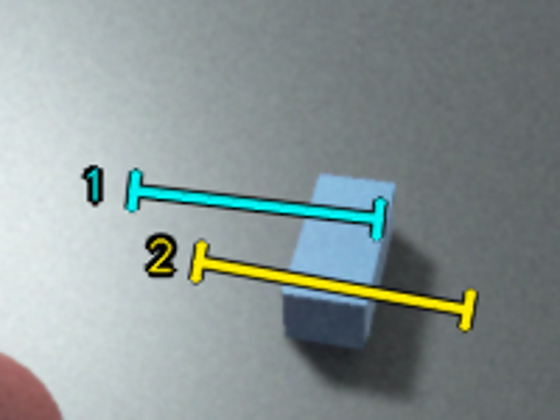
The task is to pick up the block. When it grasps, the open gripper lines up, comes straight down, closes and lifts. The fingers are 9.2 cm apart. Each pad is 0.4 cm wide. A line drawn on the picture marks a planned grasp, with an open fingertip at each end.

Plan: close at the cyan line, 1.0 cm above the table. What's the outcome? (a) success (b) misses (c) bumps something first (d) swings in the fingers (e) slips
c
